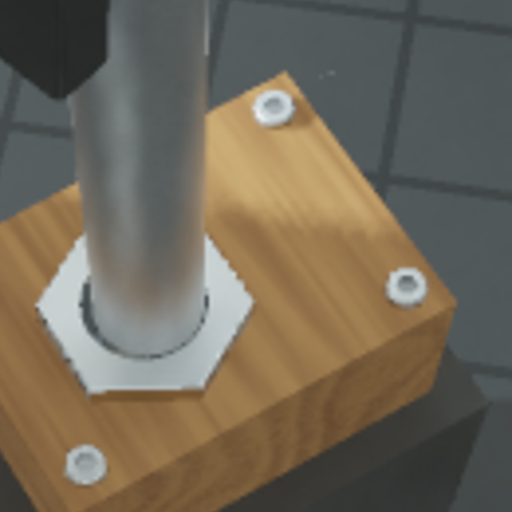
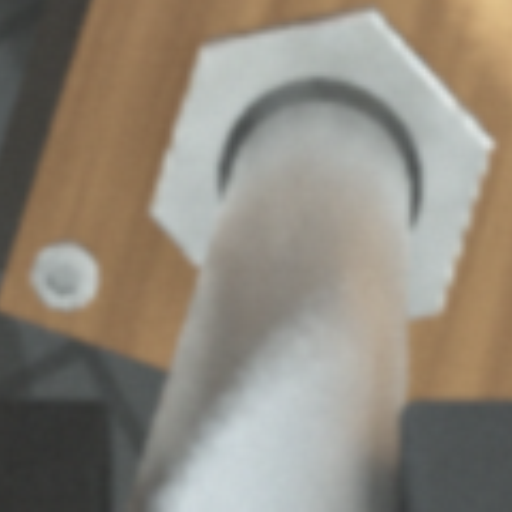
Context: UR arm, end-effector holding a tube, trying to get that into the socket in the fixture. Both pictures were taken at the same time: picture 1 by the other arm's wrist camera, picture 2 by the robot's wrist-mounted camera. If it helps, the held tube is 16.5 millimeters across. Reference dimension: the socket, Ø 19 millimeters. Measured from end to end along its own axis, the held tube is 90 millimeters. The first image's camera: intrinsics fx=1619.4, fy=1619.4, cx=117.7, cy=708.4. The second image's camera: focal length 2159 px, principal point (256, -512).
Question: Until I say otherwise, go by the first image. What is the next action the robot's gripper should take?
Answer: It's lined up and straight, so push it straight in.
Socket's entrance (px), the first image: (143, 302)
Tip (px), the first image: (148, 305)
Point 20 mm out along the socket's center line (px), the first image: (139, 224)
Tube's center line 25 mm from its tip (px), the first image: (143, 205)
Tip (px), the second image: (319, 191)
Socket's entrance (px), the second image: (319, 181)
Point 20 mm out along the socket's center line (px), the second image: (308, 250)
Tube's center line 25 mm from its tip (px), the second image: (305, 281)
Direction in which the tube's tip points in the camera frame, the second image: [0.08, 0.04, 1.00]
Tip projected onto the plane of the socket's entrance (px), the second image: (320, 191)
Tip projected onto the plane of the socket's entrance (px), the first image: (148, 306)
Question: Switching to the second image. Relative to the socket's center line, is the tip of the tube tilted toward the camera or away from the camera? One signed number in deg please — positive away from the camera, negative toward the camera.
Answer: 0
